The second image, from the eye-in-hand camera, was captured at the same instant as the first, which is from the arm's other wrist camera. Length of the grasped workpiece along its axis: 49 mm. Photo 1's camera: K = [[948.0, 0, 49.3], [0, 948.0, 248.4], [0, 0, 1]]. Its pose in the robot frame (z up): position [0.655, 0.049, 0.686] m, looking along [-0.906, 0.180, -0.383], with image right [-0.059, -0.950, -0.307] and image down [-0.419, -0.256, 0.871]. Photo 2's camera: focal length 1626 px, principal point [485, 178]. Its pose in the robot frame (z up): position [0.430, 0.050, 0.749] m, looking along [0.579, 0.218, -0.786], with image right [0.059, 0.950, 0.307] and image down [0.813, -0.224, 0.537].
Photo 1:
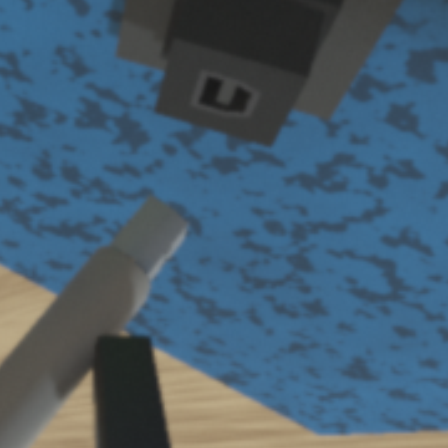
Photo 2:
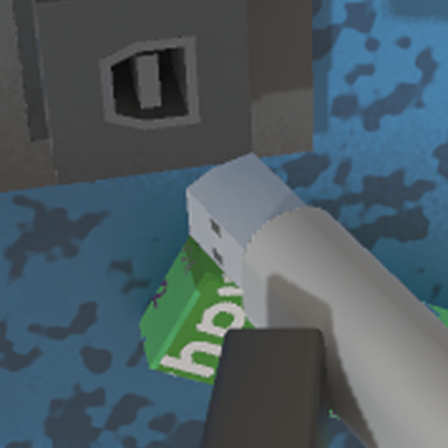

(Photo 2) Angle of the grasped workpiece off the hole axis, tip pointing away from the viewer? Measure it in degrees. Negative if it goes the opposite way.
-7

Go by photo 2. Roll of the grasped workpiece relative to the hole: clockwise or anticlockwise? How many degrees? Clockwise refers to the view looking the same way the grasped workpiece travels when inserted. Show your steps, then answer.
Across its tip, its midline runs from [186, 210] to [253, 184]
Matched to the hole, that would run from [186, 209] to [253, 185]
So it's rolled about 2° anticlockwise
=> Anticlockwise, 2°

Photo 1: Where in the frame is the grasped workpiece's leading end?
[167, 218]

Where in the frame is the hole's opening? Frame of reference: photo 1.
[225, 96]

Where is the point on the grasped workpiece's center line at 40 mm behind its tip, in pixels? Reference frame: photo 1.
[9, 413]

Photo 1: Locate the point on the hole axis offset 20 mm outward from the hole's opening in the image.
[195, 199]

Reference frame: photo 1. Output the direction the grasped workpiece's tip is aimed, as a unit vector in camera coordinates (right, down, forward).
[0.60, -0.70, 0.38]

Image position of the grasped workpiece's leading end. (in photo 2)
[220, 197]

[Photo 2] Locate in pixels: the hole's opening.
[150, 85]

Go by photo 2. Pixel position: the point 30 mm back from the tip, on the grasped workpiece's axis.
[398, 379]

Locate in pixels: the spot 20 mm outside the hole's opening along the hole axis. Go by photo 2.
[179, 186]

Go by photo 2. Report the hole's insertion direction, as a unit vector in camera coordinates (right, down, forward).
[-0.31, -0.54, 0.79]

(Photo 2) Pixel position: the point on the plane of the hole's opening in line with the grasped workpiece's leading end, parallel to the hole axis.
[180, 74]

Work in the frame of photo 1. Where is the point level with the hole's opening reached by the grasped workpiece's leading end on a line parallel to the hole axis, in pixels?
[205, 93]

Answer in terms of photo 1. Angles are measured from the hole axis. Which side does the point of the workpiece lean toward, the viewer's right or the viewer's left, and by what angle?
The viewer's right, 19°

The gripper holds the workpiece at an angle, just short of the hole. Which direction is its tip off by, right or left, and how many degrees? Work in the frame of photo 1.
Right, 19 degrees
